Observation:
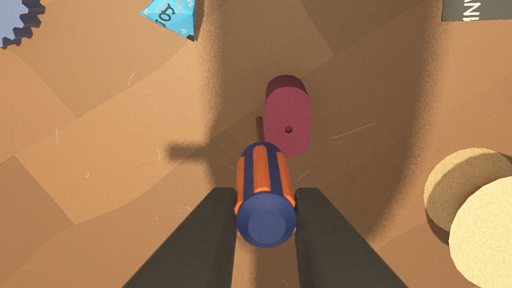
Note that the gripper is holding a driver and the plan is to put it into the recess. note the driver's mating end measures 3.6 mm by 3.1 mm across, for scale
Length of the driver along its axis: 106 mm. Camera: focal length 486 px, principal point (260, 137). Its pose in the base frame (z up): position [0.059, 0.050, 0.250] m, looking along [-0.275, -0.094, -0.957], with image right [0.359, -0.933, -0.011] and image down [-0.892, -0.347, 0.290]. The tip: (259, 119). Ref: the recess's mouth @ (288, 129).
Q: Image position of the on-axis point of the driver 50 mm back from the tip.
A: (261, 154)

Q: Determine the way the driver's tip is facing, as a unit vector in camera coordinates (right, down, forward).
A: [-0.02, -0.28, 0.96]

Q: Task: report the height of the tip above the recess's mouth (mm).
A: 2.4 mm

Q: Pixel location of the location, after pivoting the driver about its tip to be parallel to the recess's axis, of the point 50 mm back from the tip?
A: (257, 155)

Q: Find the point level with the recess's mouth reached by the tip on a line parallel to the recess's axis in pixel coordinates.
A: (259, 118)

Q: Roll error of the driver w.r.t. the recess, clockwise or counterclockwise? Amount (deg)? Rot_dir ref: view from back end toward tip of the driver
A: Hard to tell from this view: probably between 5° clockwise and 27° counterclockwise. I'd look again from closer, or from another side.

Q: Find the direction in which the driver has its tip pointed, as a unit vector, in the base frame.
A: [-0.02, 0.03, -1.00]

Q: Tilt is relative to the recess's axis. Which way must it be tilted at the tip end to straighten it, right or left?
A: right

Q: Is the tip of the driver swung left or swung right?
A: It's swung left.

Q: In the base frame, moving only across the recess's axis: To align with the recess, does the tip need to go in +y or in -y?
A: -y

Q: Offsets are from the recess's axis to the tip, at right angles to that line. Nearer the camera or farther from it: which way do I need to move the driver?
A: Farther from it.

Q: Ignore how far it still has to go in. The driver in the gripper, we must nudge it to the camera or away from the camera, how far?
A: Away from the camera, 6.3 mm.

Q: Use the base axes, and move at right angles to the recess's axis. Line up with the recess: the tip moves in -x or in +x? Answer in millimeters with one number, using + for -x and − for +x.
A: 0.1

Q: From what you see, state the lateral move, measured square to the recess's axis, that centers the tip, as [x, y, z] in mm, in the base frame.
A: [-0.1, -14.8, 0.0]
